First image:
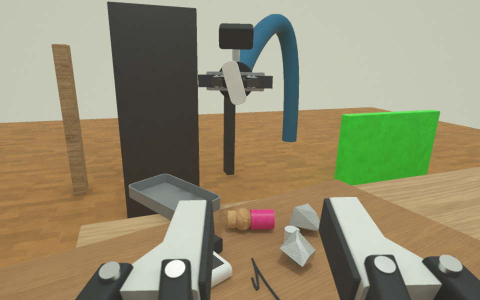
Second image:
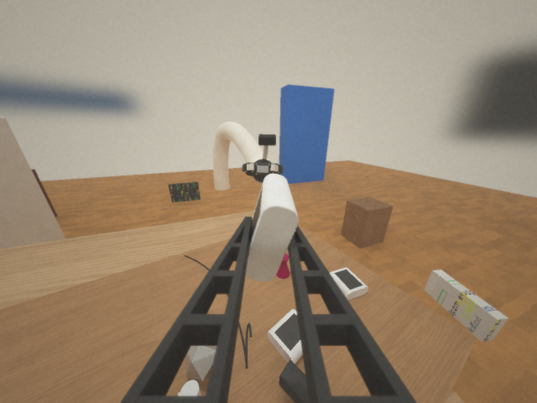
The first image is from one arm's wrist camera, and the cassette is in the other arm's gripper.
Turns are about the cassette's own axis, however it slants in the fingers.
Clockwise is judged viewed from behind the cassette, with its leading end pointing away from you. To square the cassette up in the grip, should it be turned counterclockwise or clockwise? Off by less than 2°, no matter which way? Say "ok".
Counterclockwise
